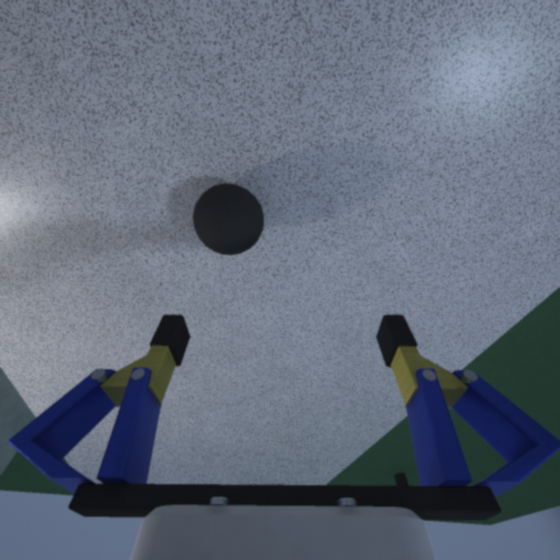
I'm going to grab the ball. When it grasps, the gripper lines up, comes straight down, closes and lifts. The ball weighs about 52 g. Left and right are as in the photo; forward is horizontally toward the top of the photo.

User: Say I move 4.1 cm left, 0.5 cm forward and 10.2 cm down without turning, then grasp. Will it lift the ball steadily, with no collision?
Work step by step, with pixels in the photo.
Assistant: Open fingertips: [169, 222] and [290, 222]
Their height above the table: 3.2 cm
Way in: clear.
The fingers overlap it by 2.3 cm from their tips.
Width at the pads: 5.3 cm
Once gripped, the pads press on it about 10° from head-on.
Weight: about 52 g
Center of mass: [229, 220], 0.0 cm horizontally from the middle of where it's gripped
The pads can hold that.
Answer: Yes

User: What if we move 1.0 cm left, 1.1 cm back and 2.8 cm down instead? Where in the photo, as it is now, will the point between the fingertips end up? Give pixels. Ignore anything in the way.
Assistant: [265, 303]

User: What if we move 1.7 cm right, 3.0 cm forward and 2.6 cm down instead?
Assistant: [317, 246]
